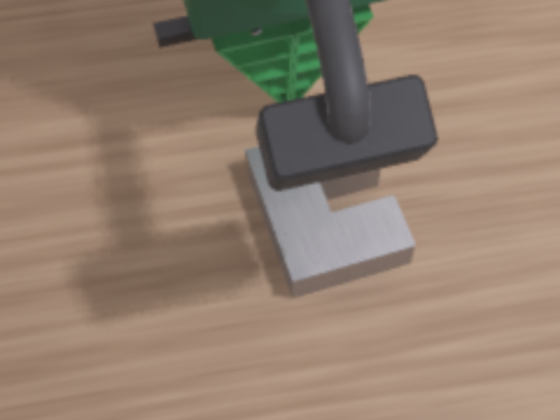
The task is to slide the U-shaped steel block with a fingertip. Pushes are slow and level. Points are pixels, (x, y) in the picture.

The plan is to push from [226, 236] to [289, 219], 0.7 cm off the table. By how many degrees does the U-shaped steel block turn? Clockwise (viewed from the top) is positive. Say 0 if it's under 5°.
0

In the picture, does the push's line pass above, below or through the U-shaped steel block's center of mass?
Through it
